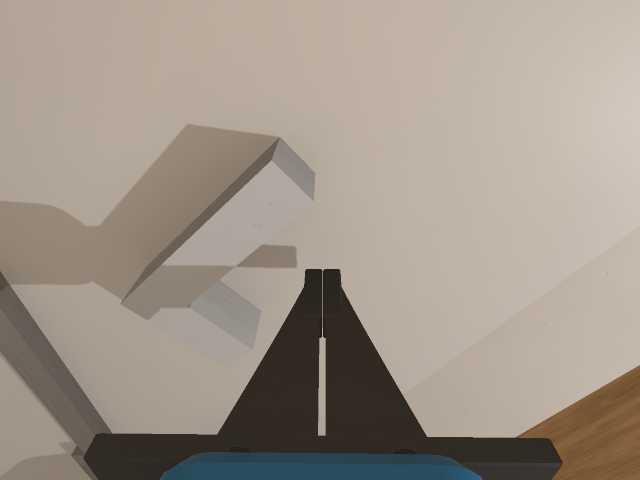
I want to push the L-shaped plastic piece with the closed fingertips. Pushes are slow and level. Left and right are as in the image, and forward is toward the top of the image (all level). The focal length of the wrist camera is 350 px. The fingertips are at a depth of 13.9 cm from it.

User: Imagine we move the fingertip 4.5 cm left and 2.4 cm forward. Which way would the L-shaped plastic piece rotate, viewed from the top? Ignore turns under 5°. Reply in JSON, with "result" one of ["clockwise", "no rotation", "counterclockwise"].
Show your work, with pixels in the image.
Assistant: The push goes from [322, 279] to [199, 226].
In the image, it goes mostly left.
The center of mass is at [215, 264]. Projected to the push's height, it's at [214, 268].
The push's line passes above the center of mass.
Pushing left, above the center of mass, turns it counterclockwise.
Answer: {"result": "counterclockwise"}

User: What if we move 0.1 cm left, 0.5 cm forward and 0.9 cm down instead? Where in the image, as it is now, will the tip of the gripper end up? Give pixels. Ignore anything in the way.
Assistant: [320, 256]

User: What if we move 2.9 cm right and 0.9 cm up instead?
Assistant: [399, 295]
